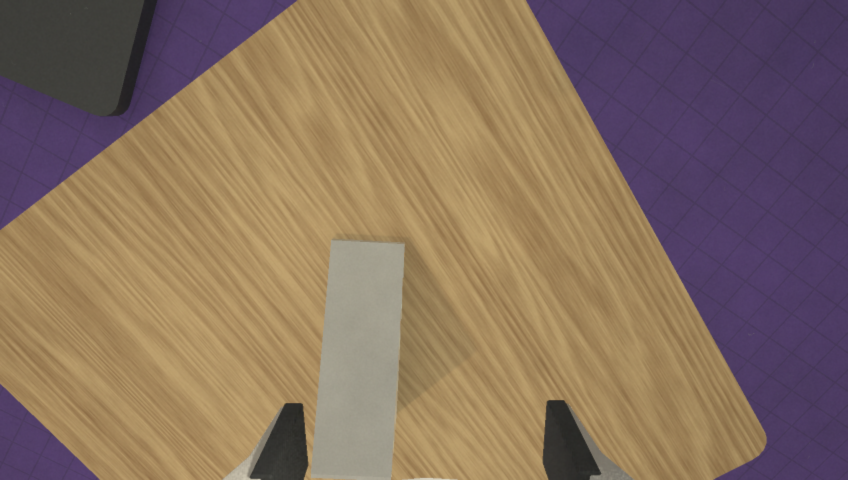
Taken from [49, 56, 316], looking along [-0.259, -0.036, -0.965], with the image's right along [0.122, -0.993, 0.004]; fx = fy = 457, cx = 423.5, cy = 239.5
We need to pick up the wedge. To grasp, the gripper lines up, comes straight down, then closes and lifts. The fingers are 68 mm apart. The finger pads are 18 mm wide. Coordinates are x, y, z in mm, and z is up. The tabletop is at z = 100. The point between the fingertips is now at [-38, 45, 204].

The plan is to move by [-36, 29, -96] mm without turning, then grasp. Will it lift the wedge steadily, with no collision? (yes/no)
yes

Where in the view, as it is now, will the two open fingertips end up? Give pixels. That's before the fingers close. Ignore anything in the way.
[291, 361] and [425, 359]

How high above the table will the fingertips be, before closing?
8 mm

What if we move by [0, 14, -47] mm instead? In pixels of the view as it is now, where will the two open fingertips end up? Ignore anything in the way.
[300, 348] and [477, 346]

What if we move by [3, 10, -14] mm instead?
[286, 394] and [503, 391]

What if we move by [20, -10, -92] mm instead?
[377, 269] and [522, 267]

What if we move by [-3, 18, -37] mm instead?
[280, 367] and [466, 365]

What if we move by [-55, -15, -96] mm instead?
[374, 403] and [505, 401]

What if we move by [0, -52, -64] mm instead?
[465, 345] and [625, 343]

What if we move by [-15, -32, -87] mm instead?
[414, 345] and [556, 344]

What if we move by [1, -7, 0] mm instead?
[329, 433] and [567, 430]
